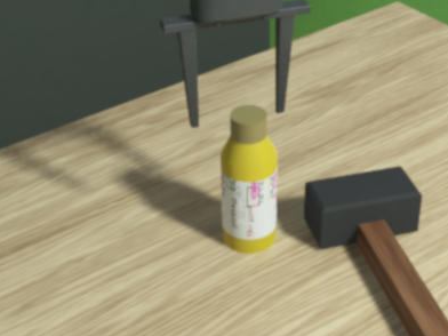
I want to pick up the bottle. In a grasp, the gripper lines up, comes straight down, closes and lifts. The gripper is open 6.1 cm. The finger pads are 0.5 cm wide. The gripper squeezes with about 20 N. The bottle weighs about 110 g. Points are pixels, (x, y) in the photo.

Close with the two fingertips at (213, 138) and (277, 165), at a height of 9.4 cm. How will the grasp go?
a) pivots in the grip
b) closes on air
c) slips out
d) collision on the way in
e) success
c
